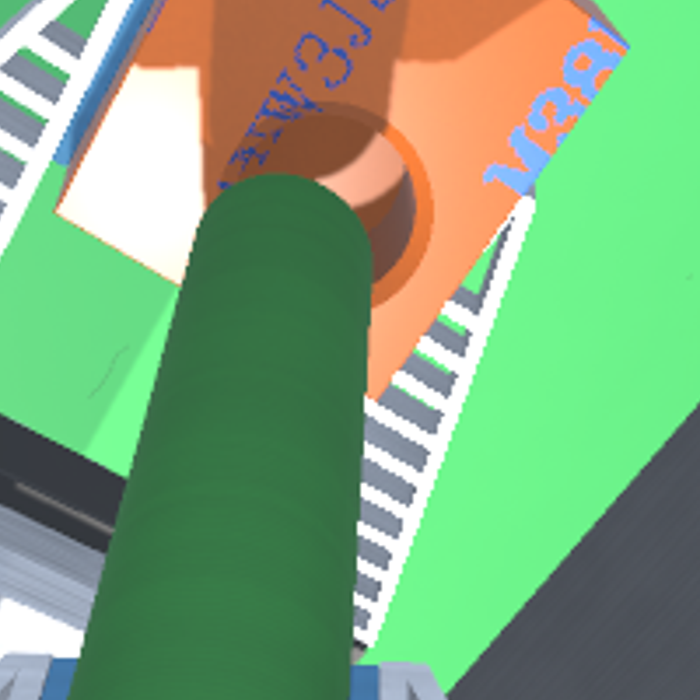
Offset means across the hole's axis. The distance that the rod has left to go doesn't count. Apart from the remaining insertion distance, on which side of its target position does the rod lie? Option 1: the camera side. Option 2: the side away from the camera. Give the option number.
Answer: 2

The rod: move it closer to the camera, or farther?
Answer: Closer

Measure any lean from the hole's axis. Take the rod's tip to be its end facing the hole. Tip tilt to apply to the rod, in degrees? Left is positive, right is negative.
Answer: +5°

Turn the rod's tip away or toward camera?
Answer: away

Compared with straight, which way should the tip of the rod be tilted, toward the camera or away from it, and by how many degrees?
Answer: Away from the camera, 4°

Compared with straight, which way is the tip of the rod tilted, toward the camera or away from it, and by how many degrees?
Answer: Toward the camera, 4°

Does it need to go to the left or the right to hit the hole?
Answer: right

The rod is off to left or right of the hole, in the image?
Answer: Left

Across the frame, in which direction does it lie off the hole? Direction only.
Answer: left
